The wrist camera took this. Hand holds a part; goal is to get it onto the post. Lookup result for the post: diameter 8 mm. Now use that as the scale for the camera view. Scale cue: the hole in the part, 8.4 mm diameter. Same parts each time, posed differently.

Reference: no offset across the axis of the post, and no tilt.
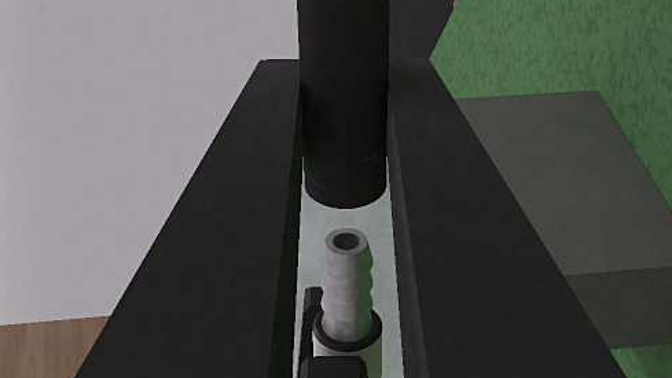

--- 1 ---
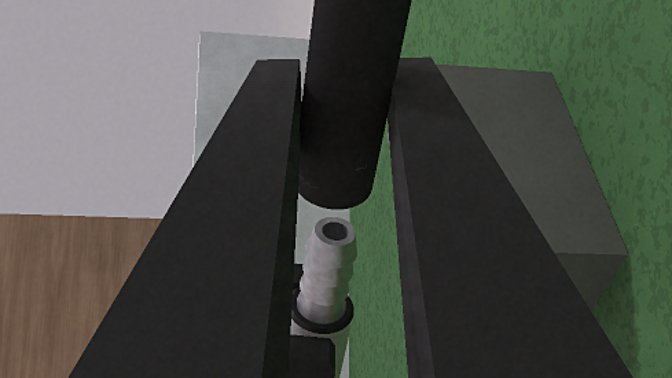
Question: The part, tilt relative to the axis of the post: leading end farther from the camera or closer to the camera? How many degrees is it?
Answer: Farther, 4.3 deg
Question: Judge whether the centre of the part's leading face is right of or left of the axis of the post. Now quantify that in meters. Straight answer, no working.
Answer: Left, 0.002 m
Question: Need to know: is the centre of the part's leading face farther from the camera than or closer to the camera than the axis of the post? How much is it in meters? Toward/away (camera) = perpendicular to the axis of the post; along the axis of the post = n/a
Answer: Closer, 0.001 m
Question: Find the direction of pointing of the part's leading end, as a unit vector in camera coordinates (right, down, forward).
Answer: [-0.12, 0.76, 0.63]
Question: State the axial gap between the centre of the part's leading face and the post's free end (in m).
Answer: 0.010 m
